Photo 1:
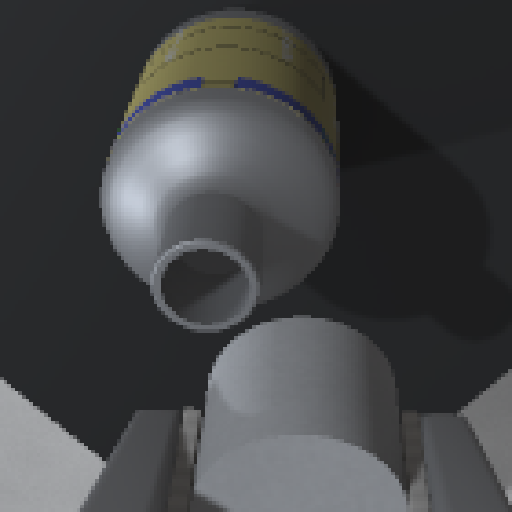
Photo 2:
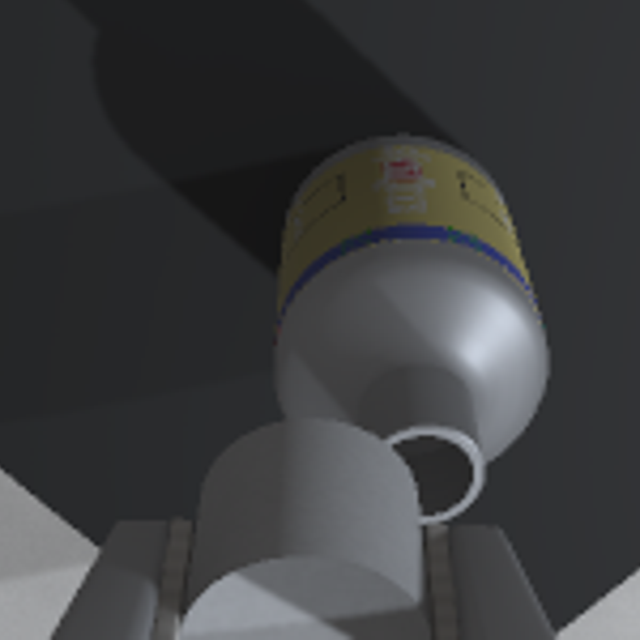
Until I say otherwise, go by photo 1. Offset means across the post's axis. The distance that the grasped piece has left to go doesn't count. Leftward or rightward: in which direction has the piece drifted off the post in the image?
Rightward
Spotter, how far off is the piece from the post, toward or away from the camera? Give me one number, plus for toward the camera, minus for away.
-4 mm
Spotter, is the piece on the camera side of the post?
No
